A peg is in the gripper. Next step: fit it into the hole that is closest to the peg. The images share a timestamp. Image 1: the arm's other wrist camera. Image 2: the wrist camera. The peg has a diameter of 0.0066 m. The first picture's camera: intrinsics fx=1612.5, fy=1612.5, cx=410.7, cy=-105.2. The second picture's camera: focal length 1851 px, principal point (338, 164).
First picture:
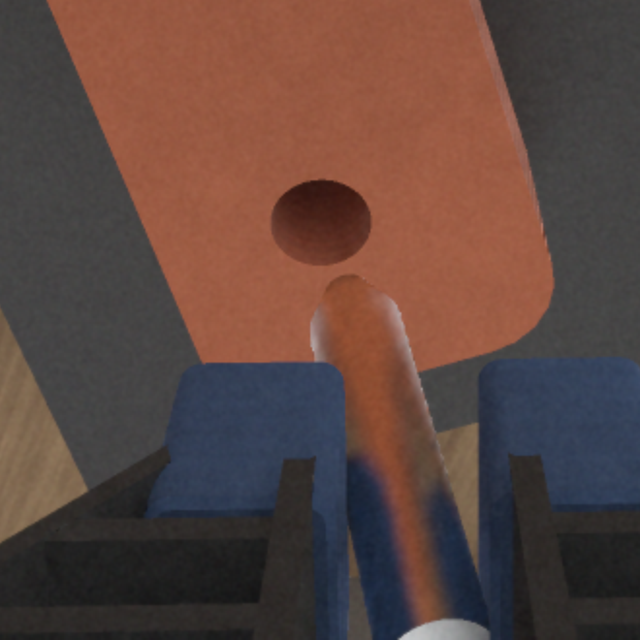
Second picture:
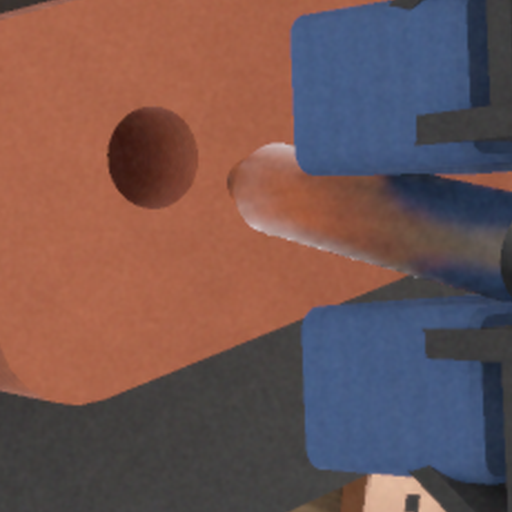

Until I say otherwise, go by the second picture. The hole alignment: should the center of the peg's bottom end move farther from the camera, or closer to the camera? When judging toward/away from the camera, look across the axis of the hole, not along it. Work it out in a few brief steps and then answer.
The second picture: tip at (246, 181), hole at (153, 157)
The first picture: tip at (347, 293), hole at (320, 223)
Let g be the gap along the axis, d the offset away from the second picture's camera, and s the offset downward in the second picture
s ≈ 2.0 mm
In the second picture it looks 6.8 mm out along the axis: 0.48 g + 0.88 d - 0.01 s = 6.8
In the first picture it looks 5.1 mm out along the axis: 0.55 g - 0.83 d - 0.03 s = 5.1
Solving: g = 11.6 mm, d = 1.4 mm
Final answer: closer
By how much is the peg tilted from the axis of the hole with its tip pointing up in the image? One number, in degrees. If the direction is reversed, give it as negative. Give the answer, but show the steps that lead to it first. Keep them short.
Tip at (246, 181)
20 mm back along its center line: (406, 221)
If it were straight, that would be at (407, 179)
The difference has a component of 41.4 px down in the image
At about 15.46 px/mm, that's 41.4 / 15.46 = 2.7 mm
Its back end leans asin(2.7 / 20) = 8° that way, so its tip points up in the image
Final answer: +8
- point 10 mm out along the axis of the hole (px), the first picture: (320, 299)
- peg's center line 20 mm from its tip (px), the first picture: (395, 487)
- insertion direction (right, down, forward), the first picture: [-0.05, -0.38, 0.92]
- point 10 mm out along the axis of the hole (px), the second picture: (218, 155)
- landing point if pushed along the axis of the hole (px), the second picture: (170, 182)
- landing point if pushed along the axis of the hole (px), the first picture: (345, 206)
